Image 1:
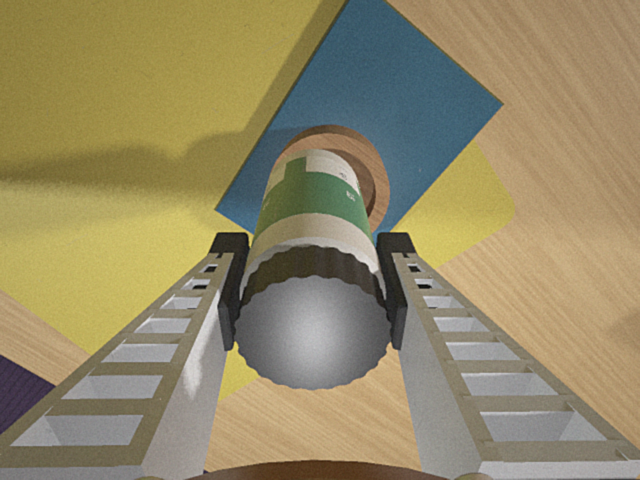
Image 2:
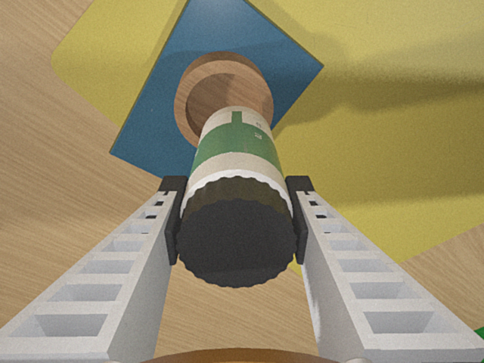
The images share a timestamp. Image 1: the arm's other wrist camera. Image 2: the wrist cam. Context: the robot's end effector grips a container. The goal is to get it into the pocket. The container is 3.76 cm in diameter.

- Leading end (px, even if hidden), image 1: [312, 192]
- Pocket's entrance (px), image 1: [328, 195]
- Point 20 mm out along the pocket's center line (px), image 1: [326, 212]
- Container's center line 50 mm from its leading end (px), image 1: [313, 259]
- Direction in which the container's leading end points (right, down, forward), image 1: [-0.02, -0.52, 0.86]
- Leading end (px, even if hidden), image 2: [236, 139]
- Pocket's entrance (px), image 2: [224, 112]
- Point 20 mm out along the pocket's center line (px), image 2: [225, 127]
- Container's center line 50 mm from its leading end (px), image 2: [236, 189]
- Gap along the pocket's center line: 17.8 mm
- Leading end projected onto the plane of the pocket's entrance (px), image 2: [234, 125]
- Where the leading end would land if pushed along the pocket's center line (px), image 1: [315, 179]

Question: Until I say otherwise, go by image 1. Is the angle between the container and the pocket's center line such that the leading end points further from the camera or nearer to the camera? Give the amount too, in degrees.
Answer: Nearer, 4°

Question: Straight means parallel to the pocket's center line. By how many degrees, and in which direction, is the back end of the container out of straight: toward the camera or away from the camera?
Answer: 4°, away from the camera

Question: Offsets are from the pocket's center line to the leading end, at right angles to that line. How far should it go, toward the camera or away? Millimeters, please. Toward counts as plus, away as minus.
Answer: -7.3 mm

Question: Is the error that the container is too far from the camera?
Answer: No

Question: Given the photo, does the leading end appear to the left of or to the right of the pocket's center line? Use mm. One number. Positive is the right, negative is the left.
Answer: -6.8
